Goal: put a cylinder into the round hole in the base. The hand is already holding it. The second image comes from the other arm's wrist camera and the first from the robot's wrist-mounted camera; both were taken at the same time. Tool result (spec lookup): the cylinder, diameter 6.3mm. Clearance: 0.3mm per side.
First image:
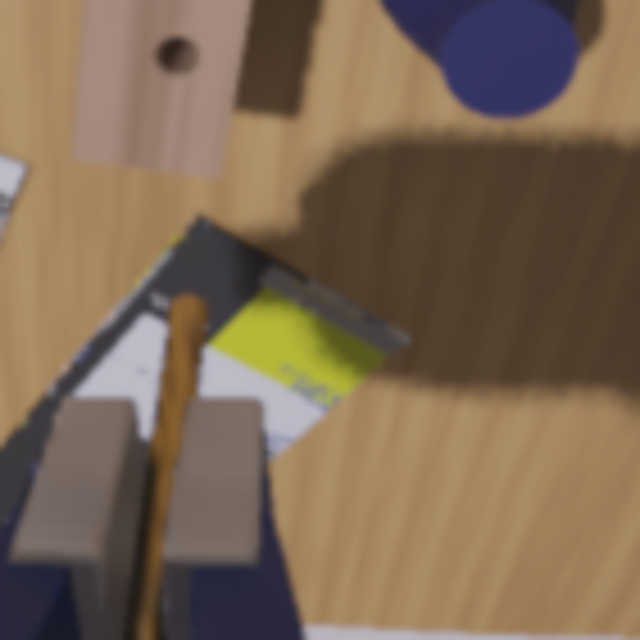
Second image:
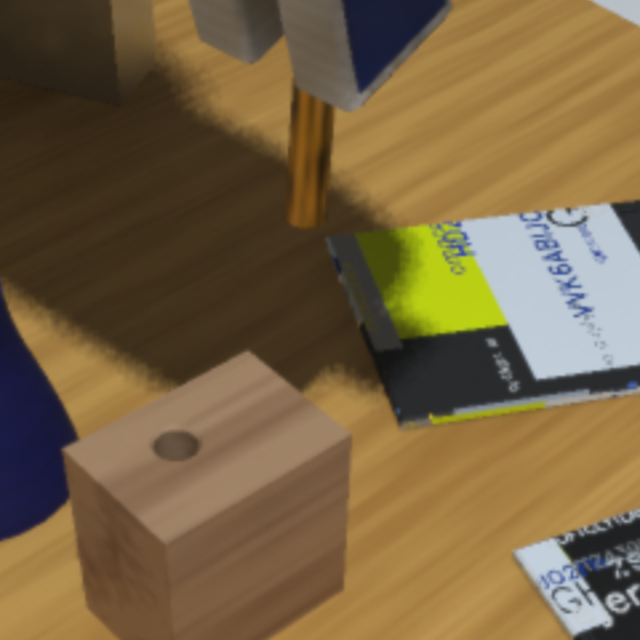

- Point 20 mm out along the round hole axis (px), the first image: (165, 125)
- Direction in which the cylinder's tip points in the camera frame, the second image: [-0.12, 0.65, 0.75]
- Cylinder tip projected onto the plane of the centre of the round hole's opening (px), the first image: (199, 222)
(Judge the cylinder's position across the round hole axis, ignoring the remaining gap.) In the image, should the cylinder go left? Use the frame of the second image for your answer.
Yes
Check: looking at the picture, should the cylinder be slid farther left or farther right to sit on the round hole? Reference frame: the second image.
Farther left
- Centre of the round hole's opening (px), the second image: (176, 443)
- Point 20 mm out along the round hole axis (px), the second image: (168, 339)
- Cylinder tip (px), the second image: (305, 219)
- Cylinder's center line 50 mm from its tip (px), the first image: (155, 580)
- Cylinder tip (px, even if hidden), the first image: (189, 307)
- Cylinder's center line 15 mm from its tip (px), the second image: (311, 130)
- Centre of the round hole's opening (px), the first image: (177, 57)
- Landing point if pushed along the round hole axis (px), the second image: (303, 333)
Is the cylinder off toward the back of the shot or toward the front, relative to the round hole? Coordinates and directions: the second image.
Toward the back
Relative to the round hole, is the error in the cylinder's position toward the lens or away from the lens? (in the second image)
Away from the lens
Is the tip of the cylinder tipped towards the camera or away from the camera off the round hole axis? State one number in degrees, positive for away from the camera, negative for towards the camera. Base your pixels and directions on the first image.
-3
